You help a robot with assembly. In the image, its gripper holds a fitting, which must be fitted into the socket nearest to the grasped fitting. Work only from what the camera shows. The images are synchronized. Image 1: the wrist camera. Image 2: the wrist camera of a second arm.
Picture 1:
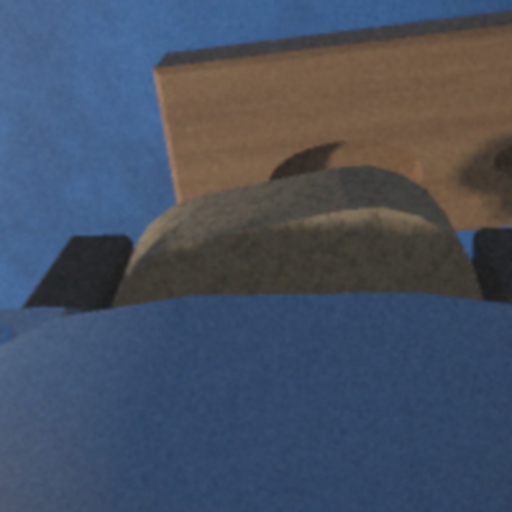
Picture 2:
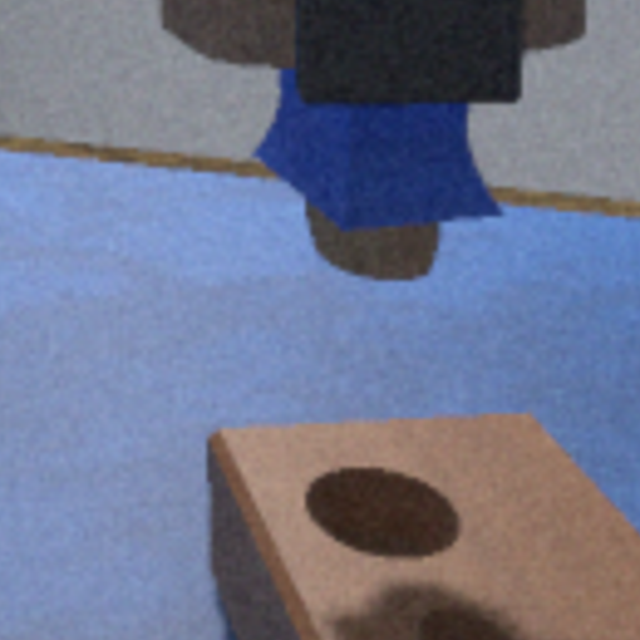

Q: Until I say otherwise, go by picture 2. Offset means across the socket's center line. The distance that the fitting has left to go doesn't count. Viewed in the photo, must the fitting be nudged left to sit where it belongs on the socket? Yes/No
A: No
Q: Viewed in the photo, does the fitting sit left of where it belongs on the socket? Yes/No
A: Yes
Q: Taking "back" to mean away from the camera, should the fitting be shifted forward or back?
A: forward
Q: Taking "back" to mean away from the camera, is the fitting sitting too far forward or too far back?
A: too far back
